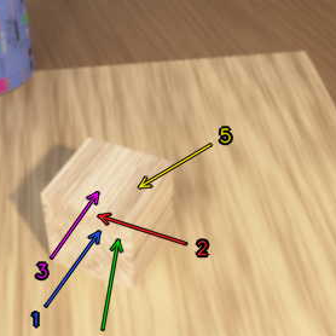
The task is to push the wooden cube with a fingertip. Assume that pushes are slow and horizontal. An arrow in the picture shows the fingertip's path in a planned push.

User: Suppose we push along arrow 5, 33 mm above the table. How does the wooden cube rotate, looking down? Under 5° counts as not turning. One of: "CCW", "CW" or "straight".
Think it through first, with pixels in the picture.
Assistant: The push goes from (210, 144) to (139, 186).
In the picture, it goes mostly left.
The center of mass is at (111, 212). Projected to the push's height, it's at (110, 202).
The push's line passes through the center of mass.
Pushing left, through the center of mass, slides it with almost no turn.
Answer: straight
